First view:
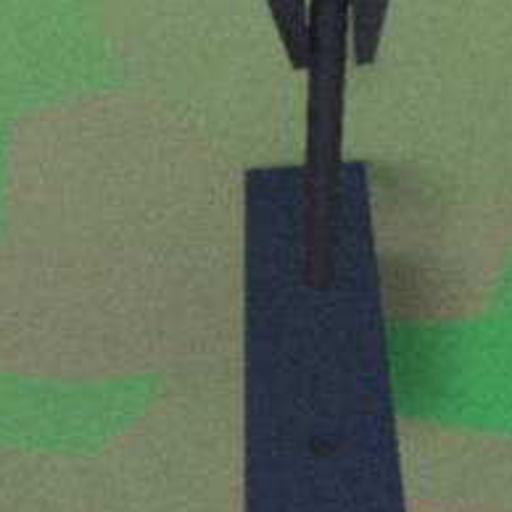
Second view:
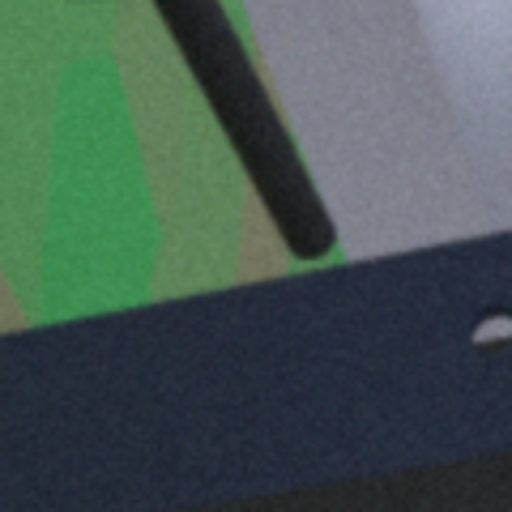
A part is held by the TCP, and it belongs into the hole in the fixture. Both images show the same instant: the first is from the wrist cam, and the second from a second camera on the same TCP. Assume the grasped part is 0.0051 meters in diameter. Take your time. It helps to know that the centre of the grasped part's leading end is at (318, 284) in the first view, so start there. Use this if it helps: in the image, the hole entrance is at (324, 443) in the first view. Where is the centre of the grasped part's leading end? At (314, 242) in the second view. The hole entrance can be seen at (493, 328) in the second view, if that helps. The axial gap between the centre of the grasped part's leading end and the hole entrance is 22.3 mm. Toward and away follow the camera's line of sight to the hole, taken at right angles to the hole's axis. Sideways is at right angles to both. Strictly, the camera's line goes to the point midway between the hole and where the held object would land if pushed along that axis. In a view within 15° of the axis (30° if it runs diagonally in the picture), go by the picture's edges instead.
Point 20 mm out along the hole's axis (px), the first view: (315, 355)
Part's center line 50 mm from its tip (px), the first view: (329, 7)
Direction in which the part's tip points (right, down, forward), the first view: [-0.03, 0.80, 0.60]
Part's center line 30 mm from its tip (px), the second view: (214, 53)
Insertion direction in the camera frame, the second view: [0.35, 0.52, 0.78]
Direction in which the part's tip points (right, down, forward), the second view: [0.35, 0.60, 0.72]
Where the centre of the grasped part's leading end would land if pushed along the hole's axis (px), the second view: (375, 341)
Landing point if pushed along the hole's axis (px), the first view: (327, 382)
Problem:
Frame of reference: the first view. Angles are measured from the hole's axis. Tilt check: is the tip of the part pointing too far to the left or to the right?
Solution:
left
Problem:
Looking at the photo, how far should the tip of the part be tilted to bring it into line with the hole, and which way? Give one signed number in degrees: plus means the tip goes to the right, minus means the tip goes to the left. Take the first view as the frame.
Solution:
5°
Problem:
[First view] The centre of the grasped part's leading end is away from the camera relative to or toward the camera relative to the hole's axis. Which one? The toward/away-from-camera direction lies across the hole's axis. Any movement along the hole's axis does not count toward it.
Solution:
Away
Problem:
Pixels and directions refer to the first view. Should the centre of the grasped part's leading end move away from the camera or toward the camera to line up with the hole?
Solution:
Toward
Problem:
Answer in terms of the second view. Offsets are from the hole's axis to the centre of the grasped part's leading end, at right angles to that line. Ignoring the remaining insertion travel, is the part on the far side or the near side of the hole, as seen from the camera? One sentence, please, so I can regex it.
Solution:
It is on the far side.
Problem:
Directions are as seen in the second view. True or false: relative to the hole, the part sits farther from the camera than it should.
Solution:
True
